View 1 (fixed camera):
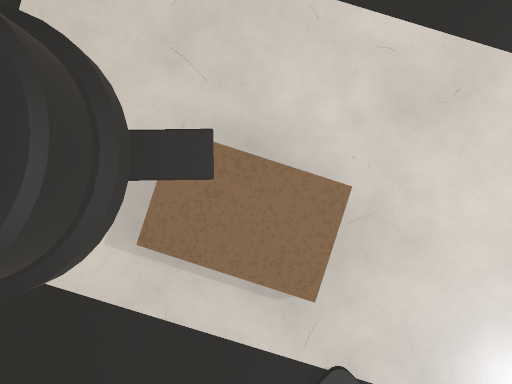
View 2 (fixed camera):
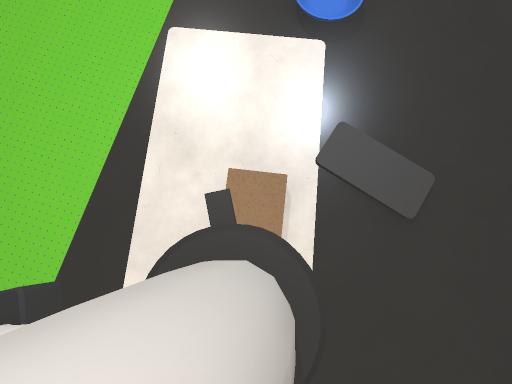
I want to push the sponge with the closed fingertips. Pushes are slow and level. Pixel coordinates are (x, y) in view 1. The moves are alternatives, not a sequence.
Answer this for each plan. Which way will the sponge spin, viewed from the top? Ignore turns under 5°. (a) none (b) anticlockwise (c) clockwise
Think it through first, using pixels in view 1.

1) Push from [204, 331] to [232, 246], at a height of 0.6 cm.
Center of mass: [244, 215]
Looking along the push, its line passes 0.1 cm left of the center of mass.
That leaves almost no lever to turn it.
Answer: a

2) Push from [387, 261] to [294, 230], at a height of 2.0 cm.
Center of mass: [244, 215]
The line of the push goes through the center of mass.
That leaves almost no lever to turn it.
Answer: a

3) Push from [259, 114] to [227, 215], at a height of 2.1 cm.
Center of mass: [244, 215]
Looking along the push, its line passes 1.0 cm right of the center of mass.
Pushing on the right turns it counterclockwise.
Answer: b
